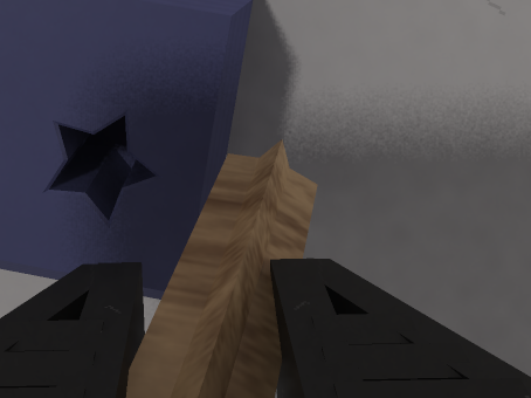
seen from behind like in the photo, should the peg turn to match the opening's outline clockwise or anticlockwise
clockwise

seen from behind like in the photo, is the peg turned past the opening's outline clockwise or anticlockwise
anticlockwise

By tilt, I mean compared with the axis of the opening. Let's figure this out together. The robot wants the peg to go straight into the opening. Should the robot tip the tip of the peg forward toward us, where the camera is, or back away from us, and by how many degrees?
Back away from us, 10 degrees.

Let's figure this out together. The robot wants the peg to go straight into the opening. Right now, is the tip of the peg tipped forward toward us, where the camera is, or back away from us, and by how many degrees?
Forward toward us, 10 degrees.

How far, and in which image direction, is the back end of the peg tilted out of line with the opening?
6° to the left

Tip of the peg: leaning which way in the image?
Right

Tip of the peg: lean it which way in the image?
Left

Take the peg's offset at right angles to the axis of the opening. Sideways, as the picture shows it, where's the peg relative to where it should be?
Too far right

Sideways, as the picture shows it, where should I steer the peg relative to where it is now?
Further left
